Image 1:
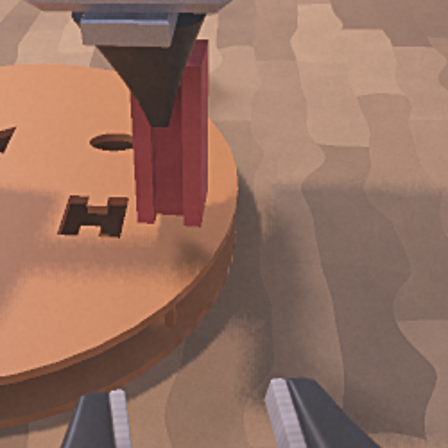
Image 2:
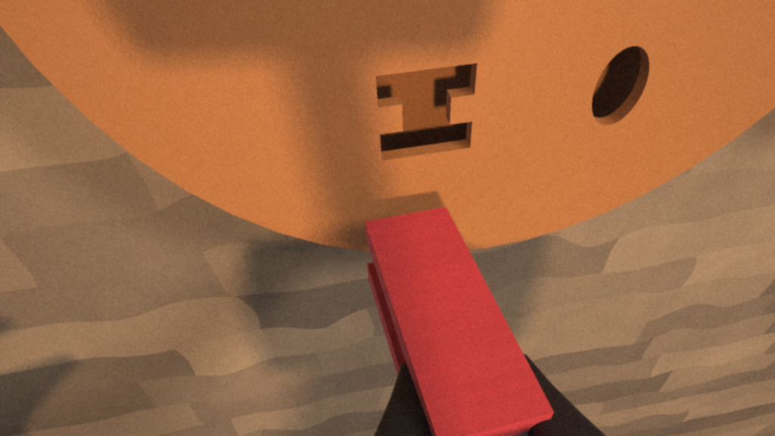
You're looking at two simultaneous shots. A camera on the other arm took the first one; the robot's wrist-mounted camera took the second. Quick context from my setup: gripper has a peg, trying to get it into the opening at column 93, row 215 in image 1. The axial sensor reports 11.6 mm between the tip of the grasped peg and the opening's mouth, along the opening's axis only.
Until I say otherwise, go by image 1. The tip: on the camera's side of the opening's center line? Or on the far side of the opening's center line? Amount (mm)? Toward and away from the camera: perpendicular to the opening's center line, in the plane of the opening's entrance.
13.0 mm to the camera's side
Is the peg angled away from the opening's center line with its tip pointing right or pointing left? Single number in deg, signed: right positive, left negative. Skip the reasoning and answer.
-1
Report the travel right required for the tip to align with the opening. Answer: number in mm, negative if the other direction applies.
-26.6
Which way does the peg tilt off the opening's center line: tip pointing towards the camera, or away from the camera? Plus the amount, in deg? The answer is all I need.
5 degrees towards
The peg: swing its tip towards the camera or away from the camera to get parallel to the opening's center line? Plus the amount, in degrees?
5 degrees away
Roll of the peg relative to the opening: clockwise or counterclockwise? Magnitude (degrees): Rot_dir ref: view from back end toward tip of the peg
3 degrees clockwise
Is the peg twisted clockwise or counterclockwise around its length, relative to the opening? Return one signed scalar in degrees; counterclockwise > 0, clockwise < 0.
-3
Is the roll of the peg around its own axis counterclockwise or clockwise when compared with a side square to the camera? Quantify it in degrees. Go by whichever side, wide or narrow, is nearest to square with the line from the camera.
9 degrees clockwise
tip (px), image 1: (173, 207)
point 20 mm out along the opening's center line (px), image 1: (88, 169)
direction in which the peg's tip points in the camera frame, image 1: [0.08, 0.84, 0.54]
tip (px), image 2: (405, 243)
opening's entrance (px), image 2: (426, 114)
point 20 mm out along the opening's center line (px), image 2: (449, 167)
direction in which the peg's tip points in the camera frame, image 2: [-0.25, -0.66, 0.70]
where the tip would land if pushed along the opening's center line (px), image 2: (396, 212)
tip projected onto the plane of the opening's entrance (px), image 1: (174, 234)
